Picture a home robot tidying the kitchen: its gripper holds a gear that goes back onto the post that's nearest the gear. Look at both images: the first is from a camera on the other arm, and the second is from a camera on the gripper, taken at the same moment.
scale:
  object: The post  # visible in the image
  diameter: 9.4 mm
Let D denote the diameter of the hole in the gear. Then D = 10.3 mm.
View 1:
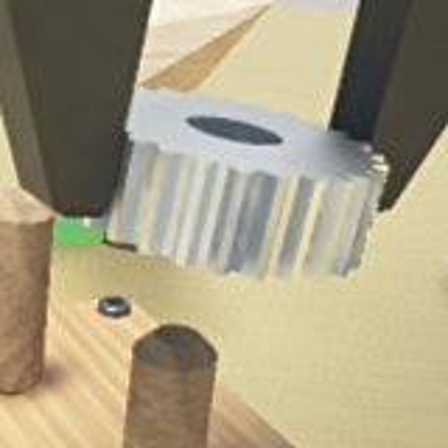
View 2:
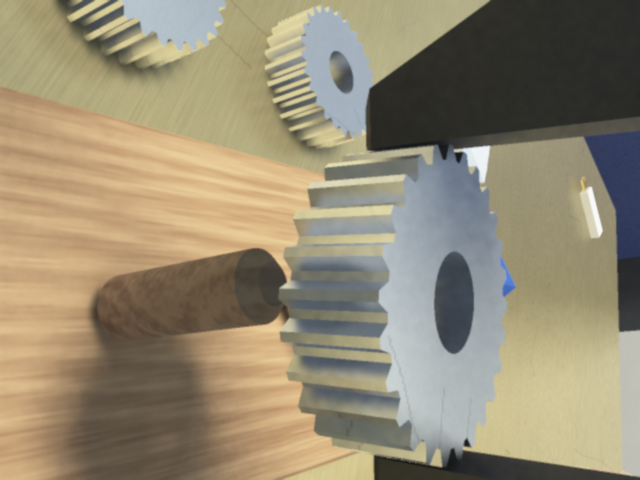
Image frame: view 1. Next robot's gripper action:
Tilt the gear's tail end 6° to the left and 5° toward the viewer, pivoting on its leading end. Move the gear 2 mm to the left and 2 mm toward the viewer. Then push it straight on.
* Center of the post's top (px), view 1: (177, 335)
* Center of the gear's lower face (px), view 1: (212, 224)
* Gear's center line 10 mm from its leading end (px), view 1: (233, 132)
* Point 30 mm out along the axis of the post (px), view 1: (209, 63)
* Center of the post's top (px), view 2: (273, 283)
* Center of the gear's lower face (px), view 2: (367, 299)
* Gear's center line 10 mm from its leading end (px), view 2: (452, 302)
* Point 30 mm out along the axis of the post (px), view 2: (519, 244)
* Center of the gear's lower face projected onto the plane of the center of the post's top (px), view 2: (280, 311)
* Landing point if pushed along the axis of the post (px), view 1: (199, 327)
